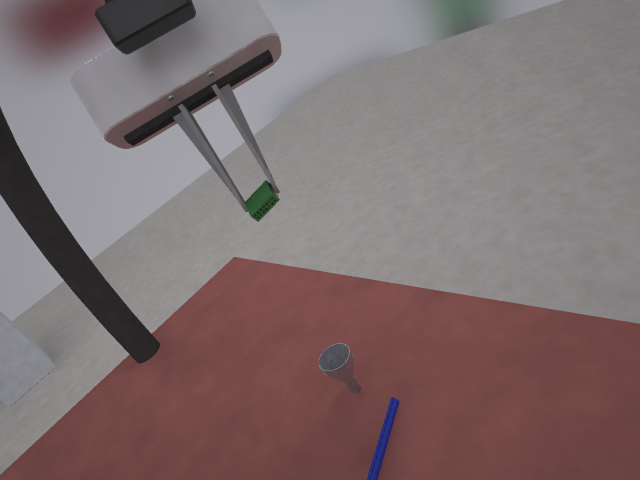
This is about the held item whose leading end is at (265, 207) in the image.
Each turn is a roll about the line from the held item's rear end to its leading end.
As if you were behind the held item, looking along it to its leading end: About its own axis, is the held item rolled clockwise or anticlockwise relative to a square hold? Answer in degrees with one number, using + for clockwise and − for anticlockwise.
17
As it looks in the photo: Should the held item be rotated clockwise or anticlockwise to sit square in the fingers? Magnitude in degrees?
17° clockwise
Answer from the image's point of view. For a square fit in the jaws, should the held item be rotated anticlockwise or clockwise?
Clockwise
